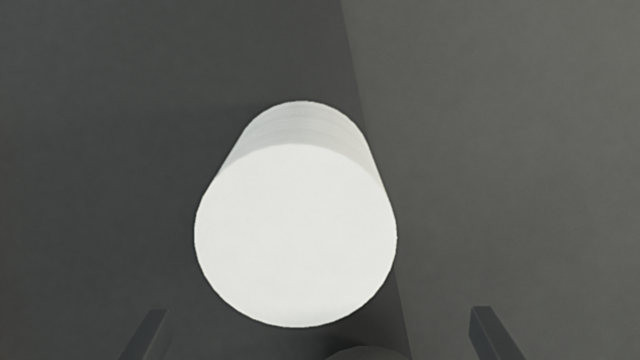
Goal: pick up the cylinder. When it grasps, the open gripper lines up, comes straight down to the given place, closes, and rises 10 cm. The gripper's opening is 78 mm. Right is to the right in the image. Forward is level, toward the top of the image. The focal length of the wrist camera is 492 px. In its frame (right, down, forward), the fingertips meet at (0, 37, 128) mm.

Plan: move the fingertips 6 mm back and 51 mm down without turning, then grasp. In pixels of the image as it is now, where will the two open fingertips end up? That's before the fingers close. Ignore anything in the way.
(211, 253) and (426, 251)

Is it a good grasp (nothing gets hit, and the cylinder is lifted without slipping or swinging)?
No

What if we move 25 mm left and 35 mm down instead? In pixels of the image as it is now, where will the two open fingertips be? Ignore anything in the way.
(123, 260) and (361, 258)

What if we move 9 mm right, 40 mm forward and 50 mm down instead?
(229, 131) and (465, 129)

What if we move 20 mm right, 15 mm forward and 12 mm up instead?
(236, 299) and (577, 295)
